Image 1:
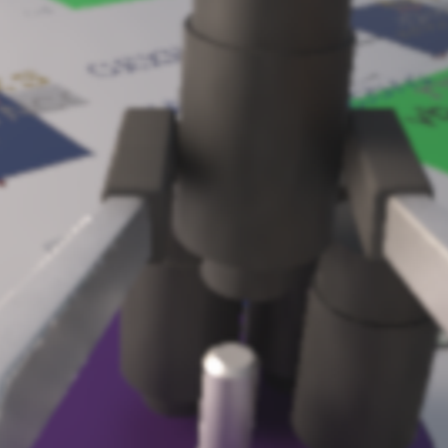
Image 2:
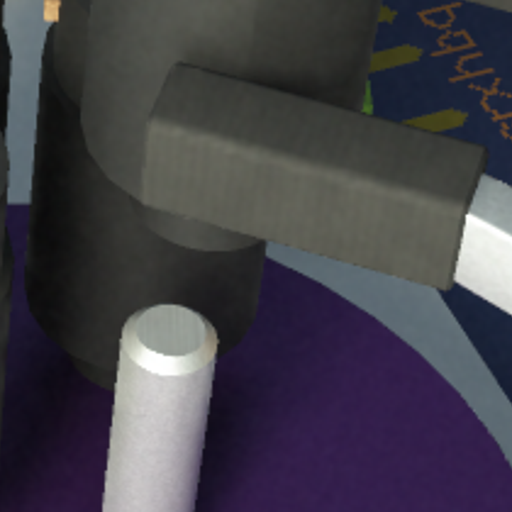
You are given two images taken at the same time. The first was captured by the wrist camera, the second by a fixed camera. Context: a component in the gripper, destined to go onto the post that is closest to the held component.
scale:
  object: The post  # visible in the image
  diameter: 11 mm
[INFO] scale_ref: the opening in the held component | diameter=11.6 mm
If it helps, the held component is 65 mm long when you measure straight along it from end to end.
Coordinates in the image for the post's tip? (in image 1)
[232, 356]
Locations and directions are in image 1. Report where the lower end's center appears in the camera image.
[249, 276]
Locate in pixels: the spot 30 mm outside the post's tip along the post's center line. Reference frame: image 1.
[243, 232]
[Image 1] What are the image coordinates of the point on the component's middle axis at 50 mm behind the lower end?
[270, 27]
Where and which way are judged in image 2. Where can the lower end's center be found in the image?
[209, 193]
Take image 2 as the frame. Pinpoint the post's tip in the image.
[170, 330]
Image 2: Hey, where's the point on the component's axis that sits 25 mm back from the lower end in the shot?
[231, 26]
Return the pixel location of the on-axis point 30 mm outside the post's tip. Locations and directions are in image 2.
[194, 143]
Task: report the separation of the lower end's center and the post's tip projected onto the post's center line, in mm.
21.5 mm
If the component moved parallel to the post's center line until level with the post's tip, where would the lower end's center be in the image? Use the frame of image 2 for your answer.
[191, 325]
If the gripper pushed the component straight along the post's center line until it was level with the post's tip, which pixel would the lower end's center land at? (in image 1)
[240, 362]
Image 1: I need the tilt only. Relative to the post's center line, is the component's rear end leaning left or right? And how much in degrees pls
0 deg
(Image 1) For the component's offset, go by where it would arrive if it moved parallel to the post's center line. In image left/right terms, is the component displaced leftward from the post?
No
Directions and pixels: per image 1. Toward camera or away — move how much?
1.9 mm away from the camera.
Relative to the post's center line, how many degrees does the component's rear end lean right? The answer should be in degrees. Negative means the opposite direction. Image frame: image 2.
0
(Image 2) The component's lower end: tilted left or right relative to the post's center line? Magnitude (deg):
0 deg
